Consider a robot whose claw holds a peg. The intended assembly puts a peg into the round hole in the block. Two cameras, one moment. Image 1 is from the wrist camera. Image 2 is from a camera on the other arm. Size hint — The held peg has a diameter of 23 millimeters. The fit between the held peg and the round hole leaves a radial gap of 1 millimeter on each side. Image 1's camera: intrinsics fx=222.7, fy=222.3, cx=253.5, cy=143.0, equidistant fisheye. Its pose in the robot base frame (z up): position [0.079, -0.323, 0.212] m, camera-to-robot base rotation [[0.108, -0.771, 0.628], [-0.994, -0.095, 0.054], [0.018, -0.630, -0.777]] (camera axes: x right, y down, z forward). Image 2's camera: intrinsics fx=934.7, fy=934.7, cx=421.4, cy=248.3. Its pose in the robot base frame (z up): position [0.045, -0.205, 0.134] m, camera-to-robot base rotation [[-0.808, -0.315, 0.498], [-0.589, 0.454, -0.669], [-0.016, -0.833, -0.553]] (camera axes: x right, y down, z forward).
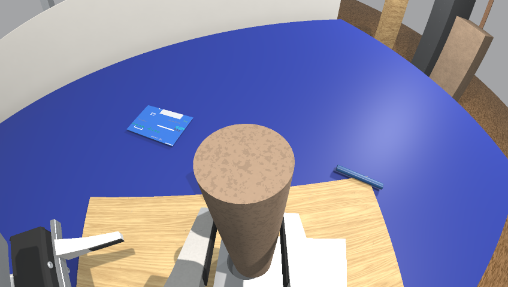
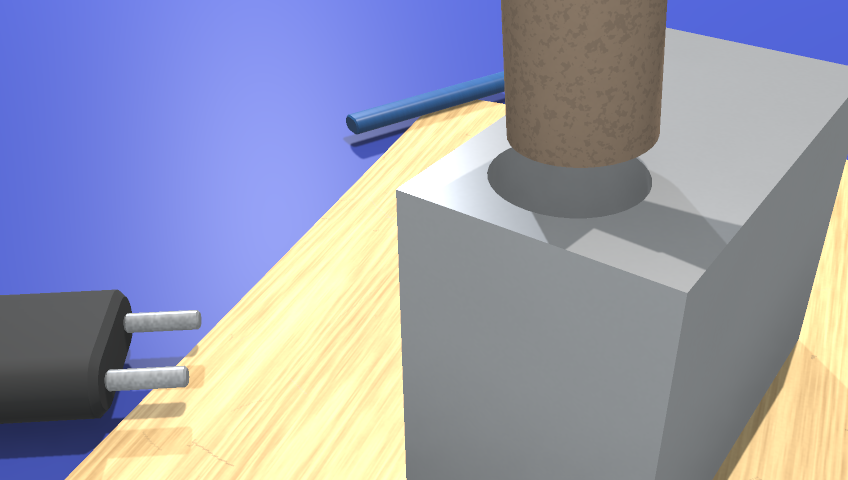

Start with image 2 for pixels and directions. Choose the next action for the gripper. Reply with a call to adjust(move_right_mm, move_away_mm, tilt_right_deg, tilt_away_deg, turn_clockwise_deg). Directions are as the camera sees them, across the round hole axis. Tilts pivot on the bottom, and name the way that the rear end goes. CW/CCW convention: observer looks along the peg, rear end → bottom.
adjust(-1.4, -3.6, 4, 1, 0)
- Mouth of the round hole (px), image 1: (246, 261)
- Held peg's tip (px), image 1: (252, 260)
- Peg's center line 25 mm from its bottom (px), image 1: (251, 250)
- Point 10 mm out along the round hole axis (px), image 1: (246, 258)
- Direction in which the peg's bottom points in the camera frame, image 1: [0.01, 0.68, 0.73]
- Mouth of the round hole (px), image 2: (568, 175)
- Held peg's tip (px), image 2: (582, 131)
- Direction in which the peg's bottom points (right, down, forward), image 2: [0.09, 0.83, 0.55]
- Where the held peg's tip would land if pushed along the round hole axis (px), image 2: (579, 165)
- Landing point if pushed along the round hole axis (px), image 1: (252, 261)
